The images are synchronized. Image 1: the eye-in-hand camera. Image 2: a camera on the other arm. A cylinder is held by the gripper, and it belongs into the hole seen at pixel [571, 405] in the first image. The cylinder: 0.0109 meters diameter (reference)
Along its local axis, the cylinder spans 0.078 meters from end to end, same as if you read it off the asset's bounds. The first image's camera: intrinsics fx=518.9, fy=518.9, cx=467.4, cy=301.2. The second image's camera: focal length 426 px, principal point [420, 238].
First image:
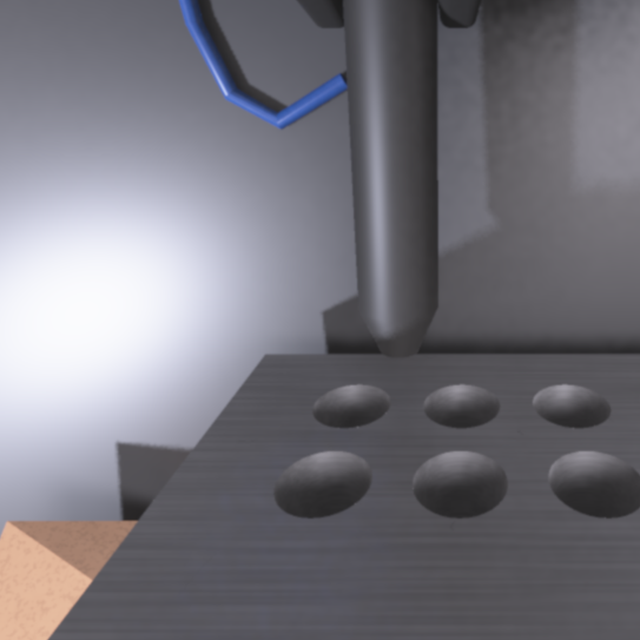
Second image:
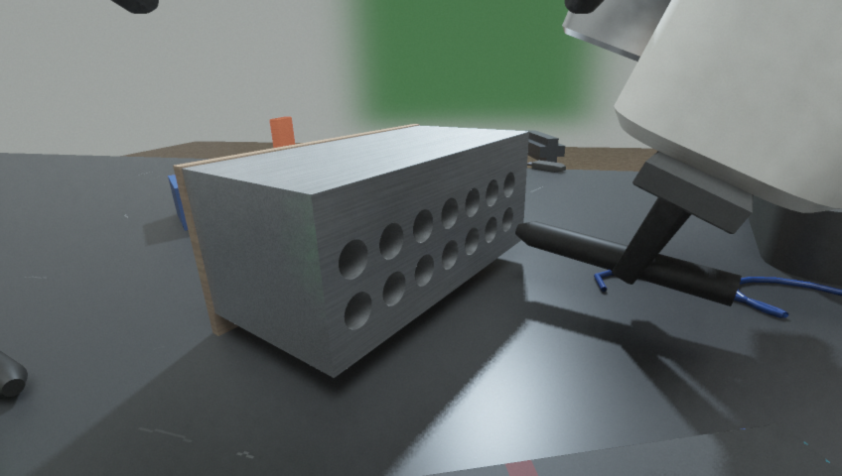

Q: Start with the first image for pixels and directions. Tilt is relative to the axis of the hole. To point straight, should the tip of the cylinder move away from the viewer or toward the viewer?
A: away

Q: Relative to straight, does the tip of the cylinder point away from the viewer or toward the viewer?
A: toward

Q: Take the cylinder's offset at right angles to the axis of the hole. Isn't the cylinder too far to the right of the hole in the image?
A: No

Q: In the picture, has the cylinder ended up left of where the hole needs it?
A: Yes

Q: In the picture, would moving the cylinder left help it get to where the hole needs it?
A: No
